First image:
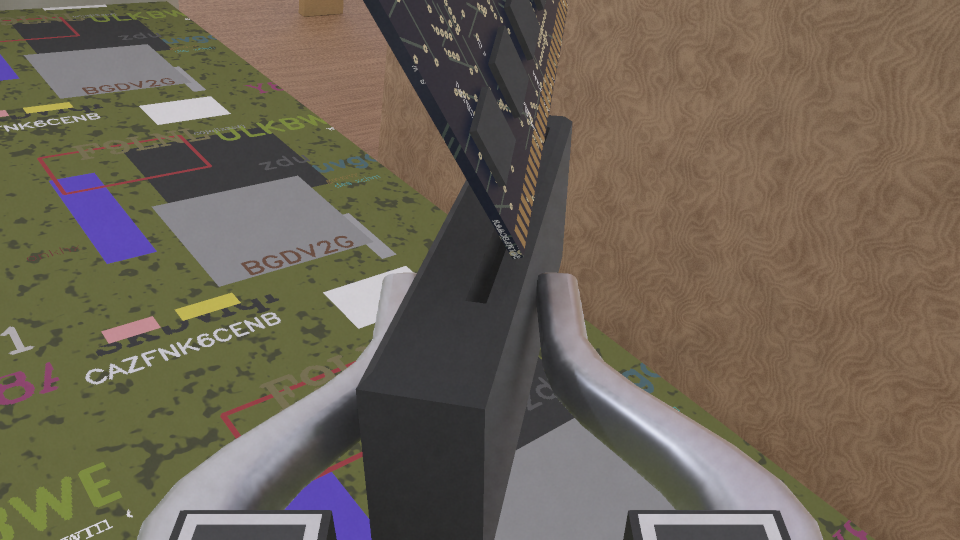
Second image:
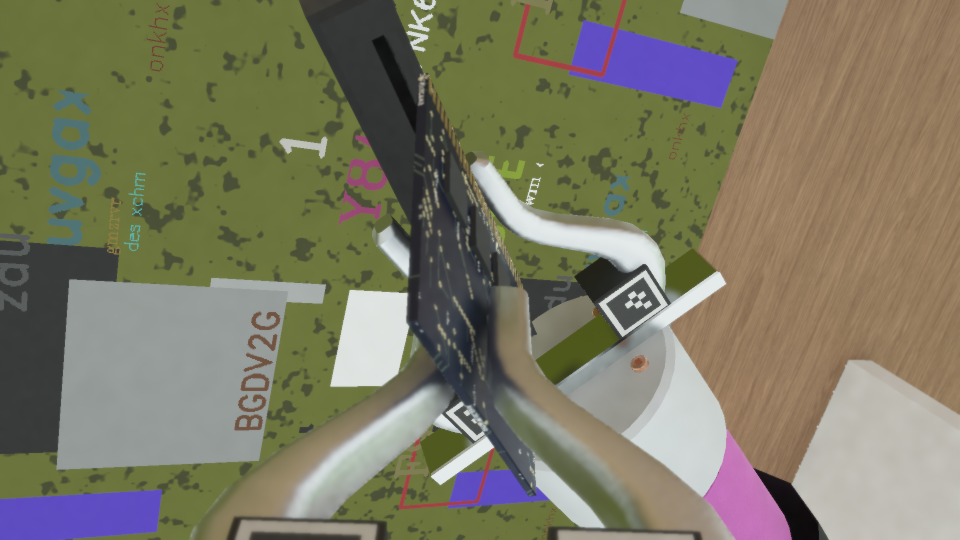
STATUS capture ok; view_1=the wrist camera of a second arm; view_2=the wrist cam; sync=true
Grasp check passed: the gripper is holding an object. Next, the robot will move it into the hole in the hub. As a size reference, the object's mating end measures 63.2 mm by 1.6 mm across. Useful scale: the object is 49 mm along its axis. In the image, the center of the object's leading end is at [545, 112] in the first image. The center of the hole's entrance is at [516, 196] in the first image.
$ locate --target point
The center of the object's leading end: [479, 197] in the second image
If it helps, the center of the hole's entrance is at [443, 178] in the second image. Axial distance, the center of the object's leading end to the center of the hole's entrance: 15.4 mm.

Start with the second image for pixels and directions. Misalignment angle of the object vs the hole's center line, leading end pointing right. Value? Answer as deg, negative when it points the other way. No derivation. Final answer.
13
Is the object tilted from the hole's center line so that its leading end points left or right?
right
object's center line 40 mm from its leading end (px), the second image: [483, 378]
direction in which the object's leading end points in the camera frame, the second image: [-0.01, -0.80, 0.60]
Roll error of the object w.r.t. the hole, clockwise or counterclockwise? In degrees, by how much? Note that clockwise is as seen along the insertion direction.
clockwise, 1 degree
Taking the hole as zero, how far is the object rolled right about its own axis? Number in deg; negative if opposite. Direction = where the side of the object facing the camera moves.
1
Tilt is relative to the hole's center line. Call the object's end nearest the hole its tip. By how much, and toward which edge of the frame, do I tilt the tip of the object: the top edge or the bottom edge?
23° toward the bottom edge
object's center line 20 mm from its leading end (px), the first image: [496, 4]
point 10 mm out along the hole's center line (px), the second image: [454, 196]
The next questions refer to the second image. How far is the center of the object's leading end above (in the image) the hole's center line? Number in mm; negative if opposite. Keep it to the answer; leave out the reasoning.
2
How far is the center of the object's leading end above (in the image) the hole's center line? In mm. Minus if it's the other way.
2
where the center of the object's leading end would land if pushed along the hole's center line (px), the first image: [540, 198]
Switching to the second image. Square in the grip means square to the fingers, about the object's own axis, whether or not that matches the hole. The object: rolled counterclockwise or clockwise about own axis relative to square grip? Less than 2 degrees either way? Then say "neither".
counterclockwise
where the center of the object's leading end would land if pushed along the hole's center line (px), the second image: [460, 168]
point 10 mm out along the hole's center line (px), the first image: [518, 142]
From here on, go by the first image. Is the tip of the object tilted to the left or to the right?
The tip is tilted to the right.
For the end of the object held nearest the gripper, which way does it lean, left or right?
left
